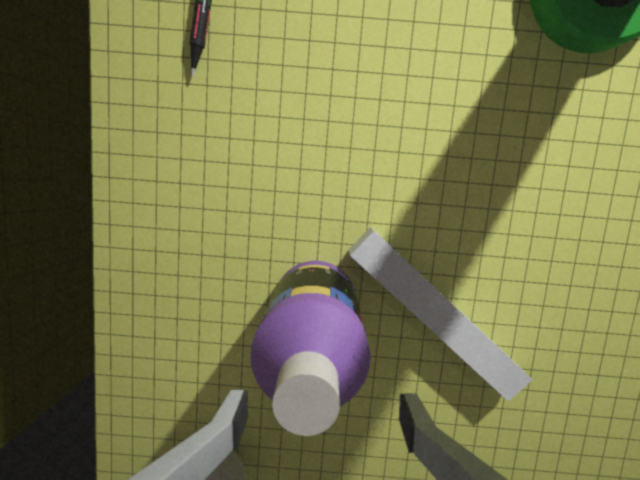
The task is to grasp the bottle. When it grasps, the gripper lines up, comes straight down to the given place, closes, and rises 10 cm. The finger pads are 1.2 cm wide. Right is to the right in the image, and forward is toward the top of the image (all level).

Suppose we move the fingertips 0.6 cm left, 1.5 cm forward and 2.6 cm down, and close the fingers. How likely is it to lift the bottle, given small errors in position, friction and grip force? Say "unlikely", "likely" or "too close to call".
unlikely
